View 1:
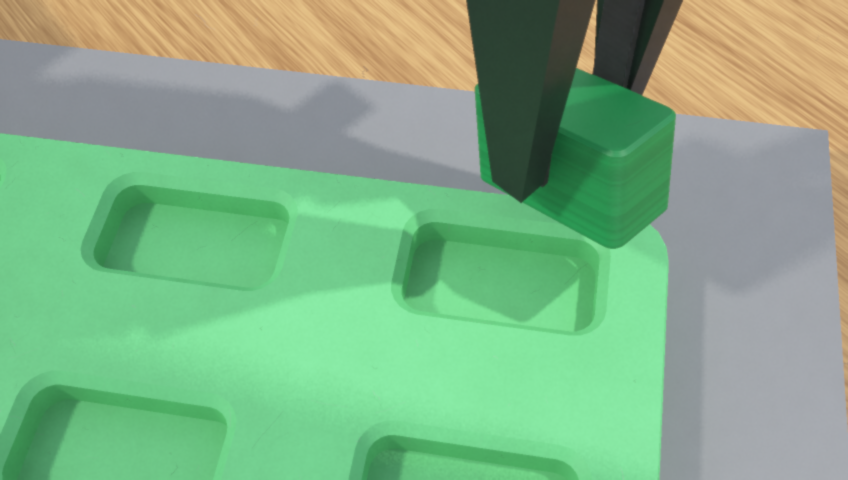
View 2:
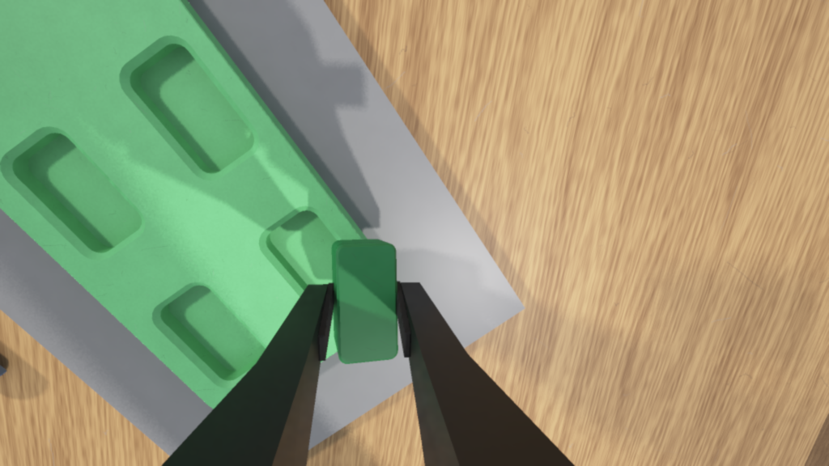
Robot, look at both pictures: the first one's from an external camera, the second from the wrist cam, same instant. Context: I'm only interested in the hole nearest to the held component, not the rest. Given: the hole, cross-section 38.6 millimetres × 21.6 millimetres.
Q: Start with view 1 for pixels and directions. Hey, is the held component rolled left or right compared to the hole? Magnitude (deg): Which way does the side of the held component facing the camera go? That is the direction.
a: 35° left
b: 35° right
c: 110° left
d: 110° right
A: a
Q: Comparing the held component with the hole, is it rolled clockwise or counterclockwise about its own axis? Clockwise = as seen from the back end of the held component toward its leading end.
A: clockwise
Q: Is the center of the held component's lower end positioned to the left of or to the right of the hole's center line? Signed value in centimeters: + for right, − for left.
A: 1.2
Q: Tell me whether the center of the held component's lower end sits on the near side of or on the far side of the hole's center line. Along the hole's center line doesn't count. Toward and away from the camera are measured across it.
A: far side
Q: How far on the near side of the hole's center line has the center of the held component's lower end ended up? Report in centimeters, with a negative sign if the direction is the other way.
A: -1.0
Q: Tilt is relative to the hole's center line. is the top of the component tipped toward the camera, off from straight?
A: no
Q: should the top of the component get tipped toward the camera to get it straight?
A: yes
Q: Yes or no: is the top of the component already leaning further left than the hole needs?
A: yes
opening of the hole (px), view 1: (501, 269)
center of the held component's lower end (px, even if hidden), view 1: (571, 192)
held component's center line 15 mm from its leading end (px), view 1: (571, 129)
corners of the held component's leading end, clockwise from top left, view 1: (480, 179), (533, 141), (668, 207), (614, 252)
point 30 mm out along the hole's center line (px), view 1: (508, 179)
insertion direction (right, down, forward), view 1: [0.02, 0.55, 0.83]
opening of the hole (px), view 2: (317, 265)
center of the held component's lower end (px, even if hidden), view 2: (358, 290)
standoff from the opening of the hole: 1.5 cm
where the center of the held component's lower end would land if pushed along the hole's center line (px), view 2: (359, 274)
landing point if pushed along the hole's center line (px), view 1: (564, 235)
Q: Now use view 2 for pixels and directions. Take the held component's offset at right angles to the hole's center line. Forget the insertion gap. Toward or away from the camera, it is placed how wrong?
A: Too far away from the camera
